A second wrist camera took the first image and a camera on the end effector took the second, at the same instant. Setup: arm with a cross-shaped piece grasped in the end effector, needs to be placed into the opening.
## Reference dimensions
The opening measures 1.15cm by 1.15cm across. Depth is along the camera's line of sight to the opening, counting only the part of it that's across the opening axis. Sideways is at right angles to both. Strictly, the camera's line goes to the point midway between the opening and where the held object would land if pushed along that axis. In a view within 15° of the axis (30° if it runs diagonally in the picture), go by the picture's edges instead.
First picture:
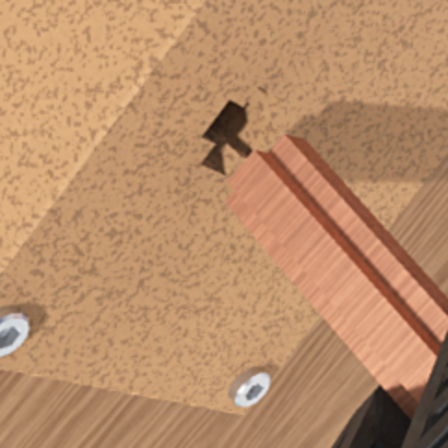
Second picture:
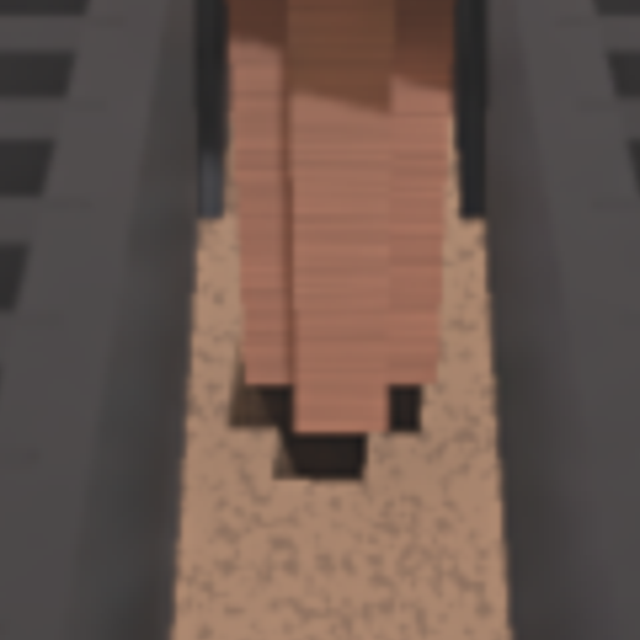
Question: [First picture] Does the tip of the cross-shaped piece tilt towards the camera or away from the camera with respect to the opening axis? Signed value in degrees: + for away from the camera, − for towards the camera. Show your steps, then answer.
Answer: If it were straight, the cross-shaped piece would be seen about 56° from end-on
It's seen about 65° from end-on
Its back end leans 65 - 56 = 9° away from the camera, so its tip points towards the camera
Final answer: -9
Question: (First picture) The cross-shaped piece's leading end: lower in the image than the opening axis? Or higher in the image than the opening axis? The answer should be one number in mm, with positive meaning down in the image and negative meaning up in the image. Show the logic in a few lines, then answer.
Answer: Tip at (265, 170), opening at (242, 132)
Gap along the axis ≈ 5.7 mm
Pushed straight in, it lands at (235, 143)
Its miss has a component of 13.0 px down in the image
Scale that way ≈ 8.42 px/mm
Offset = 13.0 / 8.42 = 1.5 mm
Final answer: +1.5
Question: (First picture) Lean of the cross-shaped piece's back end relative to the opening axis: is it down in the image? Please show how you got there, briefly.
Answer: Tip at (265, 170)
20 mm back along its center line: (371, 291)
If it were straight, that would be at (376, 271)
The difference has a component of 18.4 px down in the image
At about 8.92 px/mm, that's 18.4 / 8.92 = 2.1 mm
Its back end leans asin(2.1 / 20) = 6° that way, so its tip points up in the image
Final answer: Yes
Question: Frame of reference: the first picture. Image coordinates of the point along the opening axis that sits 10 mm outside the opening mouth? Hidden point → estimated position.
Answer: (295, 179)
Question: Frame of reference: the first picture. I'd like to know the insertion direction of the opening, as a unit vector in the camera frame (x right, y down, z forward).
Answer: [-0.68, -0.58, 0.44]
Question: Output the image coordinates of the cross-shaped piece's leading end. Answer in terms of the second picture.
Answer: (341, 344)
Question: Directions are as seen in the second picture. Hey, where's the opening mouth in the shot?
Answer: (326, 385)
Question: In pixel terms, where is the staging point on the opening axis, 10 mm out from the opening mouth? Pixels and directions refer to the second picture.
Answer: (301, 320)
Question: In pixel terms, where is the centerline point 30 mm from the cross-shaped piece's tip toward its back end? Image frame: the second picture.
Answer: (341, 51)
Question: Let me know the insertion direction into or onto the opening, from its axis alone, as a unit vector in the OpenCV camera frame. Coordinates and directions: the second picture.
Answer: [0.14, 0.57, 0.81]
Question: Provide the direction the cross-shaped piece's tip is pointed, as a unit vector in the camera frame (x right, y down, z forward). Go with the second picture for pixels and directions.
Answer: [0.00, 0.67, 0.74]
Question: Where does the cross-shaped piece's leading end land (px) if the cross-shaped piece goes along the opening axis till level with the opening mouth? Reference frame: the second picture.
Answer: (354, 380)
